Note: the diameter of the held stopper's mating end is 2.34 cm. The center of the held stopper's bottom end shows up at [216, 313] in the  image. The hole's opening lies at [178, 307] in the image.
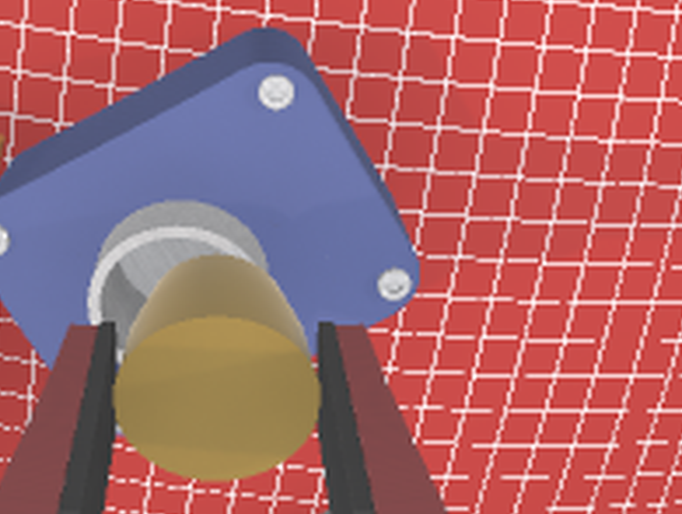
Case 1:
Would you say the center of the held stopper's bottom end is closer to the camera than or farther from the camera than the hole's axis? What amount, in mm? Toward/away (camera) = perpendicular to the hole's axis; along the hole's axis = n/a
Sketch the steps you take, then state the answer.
Leading end at [216, 313], hole at [178, 307]
Gap along the axis ≈ 10.4 mm
Pushed straight in, it lands at [218, 282]
Its miss has a component of 28.2 px closer to the camera
Scale that way ≈ 5.81 px/mm
Offset = 28.2 / 5.81 = 4.9 mm
Answer: 4.9 mm closer
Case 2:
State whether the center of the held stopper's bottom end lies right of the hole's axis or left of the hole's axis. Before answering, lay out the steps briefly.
Leading end at [216, 313], hole at [178, 307]
Gap along the axis ≈ 10.4 mm
Pushed straight in, it lands at [218, 282]
Its miss has a component of 37.1 px right
Scale that way ≈ 6.73 px/mm
Offset = 37.1 / 6.73 = 5.5 mm
Answer: Right
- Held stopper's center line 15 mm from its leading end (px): [216, 367]
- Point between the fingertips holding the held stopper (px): [216, 368]
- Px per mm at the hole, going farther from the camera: 5.7
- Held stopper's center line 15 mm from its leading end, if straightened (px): [214, 364]
